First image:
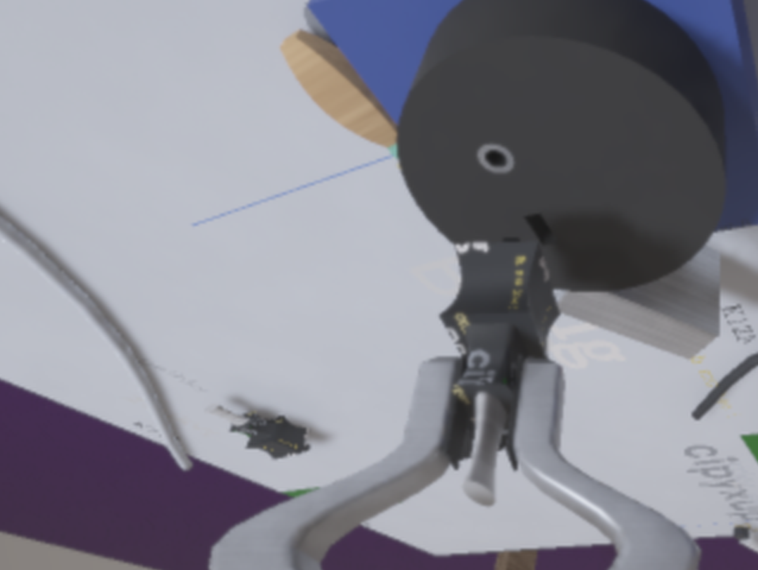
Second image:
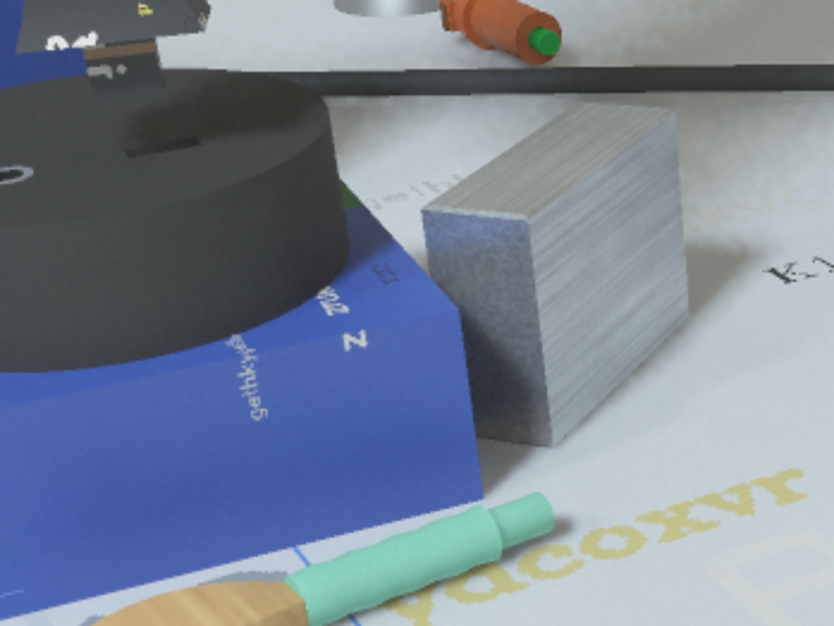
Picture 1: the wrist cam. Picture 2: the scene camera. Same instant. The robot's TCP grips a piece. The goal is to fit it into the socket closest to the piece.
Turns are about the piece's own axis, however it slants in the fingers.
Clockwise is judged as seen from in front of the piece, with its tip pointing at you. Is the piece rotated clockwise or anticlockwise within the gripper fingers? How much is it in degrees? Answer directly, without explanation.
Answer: 5 degrees clockwise

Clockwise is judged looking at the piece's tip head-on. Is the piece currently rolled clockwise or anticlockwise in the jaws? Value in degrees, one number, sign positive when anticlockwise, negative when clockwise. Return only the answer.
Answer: -5
